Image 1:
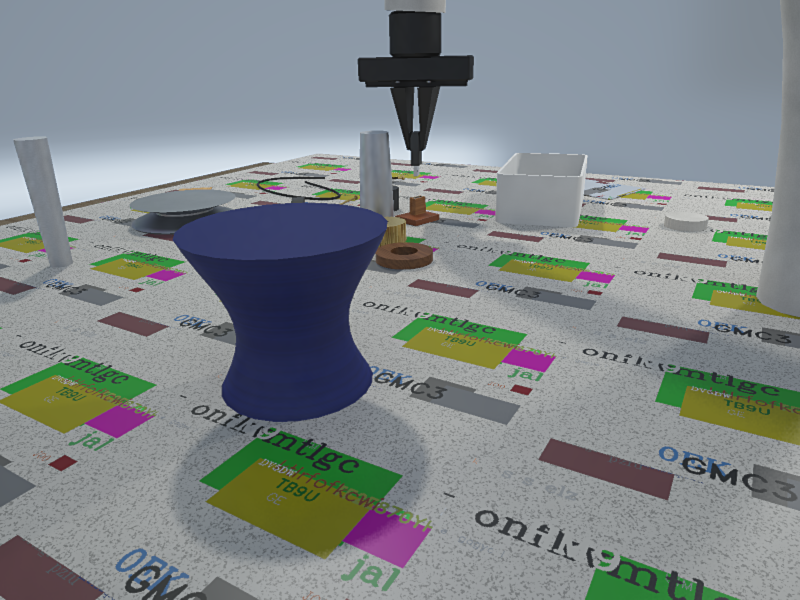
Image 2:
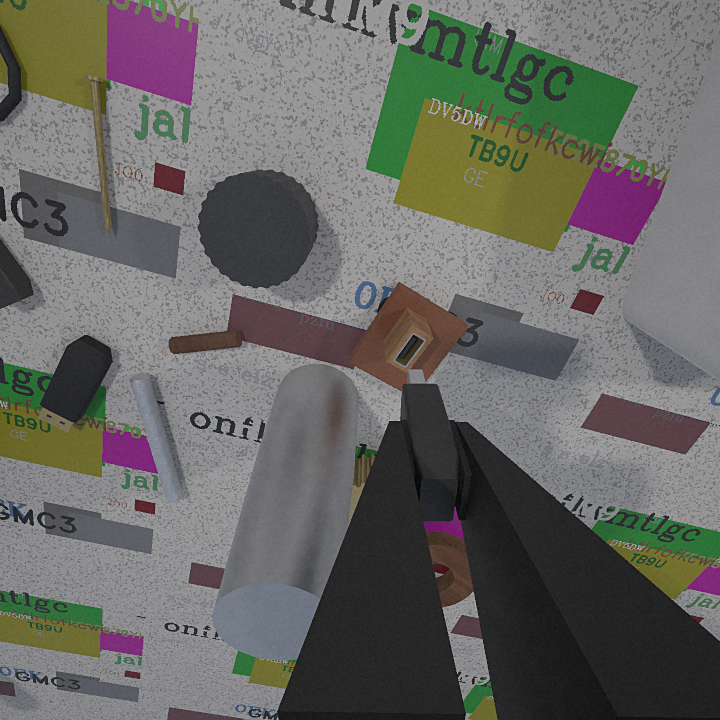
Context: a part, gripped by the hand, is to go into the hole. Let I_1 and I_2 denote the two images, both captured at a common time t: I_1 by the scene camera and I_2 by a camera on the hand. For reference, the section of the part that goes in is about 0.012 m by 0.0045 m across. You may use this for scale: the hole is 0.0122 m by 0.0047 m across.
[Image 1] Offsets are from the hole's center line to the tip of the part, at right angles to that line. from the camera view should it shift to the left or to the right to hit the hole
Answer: to the right
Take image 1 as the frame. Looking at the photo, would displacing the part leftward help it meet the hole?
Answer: No
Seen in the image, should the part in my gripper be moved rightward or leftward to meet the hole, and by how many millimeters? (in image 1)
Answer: Rightward, 0.9 mm
